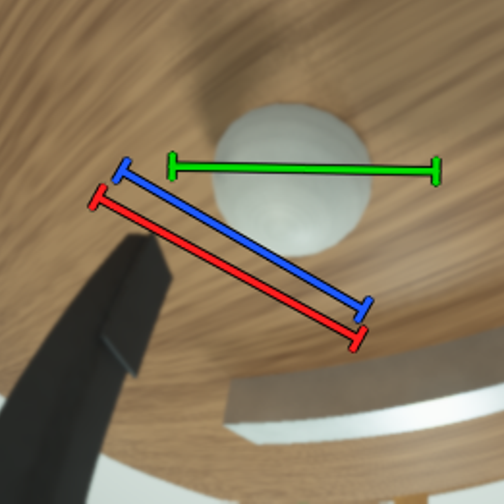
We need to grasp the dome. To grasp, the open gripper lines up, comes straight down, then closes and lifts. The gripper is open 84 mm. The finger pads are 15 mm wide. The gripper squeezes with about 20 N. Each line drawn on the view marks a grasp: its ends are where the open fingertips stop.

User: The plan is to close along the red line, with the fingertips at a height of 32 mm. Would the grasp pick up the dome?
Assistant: No.
